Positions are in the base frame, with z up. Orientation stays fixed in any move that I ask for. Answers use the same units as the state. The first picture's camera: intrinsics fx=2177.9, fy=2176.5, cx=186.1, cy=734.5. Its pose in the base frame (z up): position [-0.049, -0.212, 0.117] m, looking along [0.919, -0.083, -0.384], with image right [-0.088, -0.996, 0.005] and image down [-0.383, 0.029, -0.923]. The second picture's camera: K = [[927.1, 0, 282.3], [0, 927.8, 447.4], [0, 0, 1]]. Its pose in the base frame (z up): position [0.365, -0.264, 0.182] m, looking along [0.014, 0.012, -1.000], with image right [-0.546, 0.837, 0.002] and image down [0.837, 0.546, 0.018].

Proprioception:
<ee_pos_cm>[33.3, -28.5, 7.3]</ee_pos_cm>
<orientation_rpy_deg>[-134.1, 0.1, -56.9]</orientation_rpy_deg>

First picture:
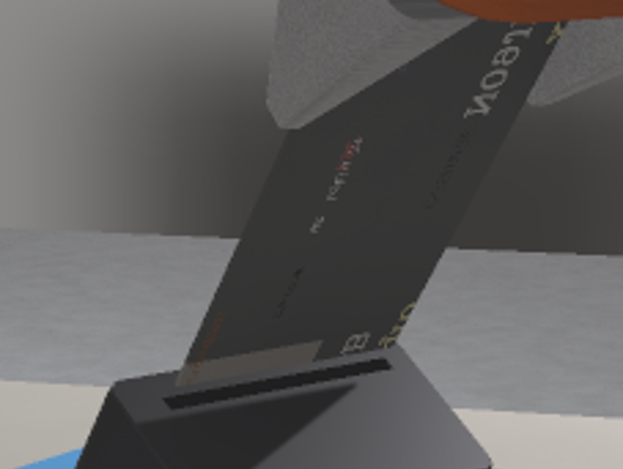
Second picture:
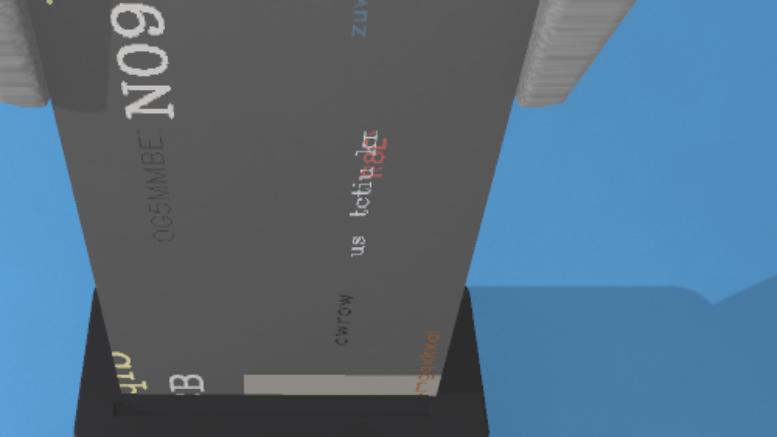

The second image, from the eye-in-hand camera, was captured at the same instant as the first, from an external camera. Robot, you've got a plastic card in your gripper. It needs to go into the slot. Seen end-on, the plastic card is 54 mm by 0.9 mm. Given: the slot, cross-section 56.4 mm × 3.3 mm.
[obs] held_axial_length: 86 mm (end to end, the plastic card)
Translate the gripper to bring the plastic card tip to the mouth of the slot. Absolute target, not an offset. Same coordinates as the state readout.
[33.6, -28.5, 6.9]

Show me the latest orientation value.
[-134.1, 0.1, -56.9]
